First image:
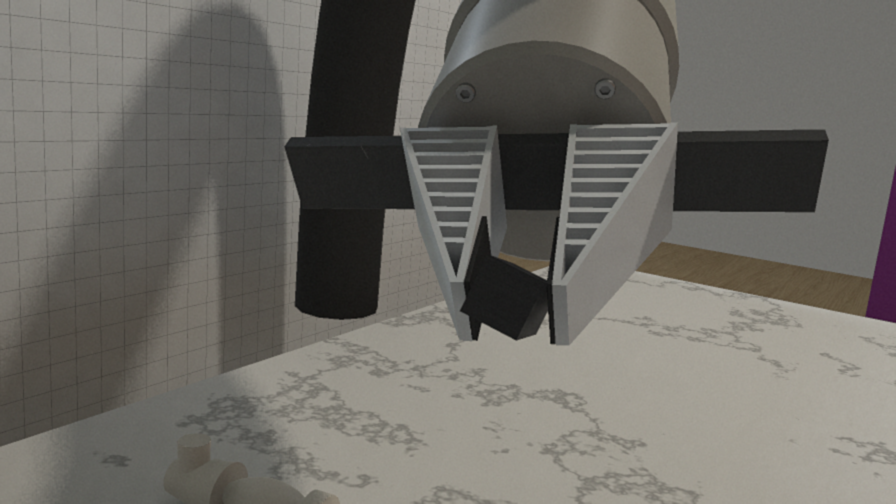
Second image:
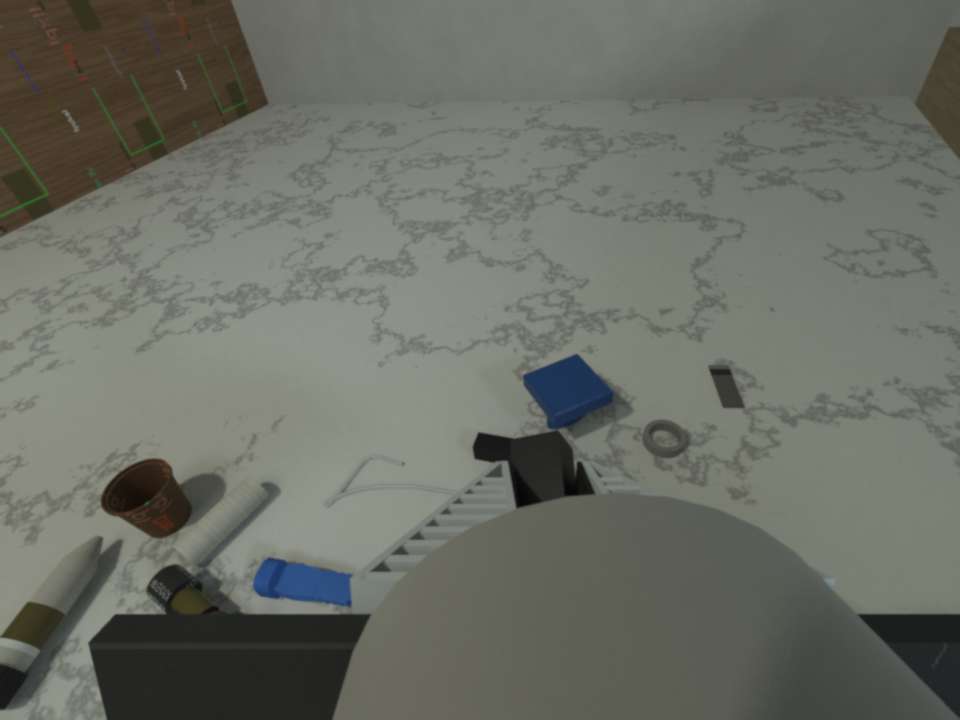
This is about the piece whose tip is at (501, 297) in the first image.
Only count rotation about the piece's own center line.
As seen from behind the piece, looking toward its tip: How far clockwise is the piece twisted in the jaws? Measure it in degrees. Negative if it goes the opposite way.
-25

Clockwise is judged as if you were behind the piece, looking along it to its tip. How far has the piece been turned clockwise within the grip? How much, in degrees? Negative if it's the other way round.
-25

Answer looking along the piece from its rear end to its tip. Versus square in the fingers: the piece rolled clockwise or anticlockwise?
anticlockwise
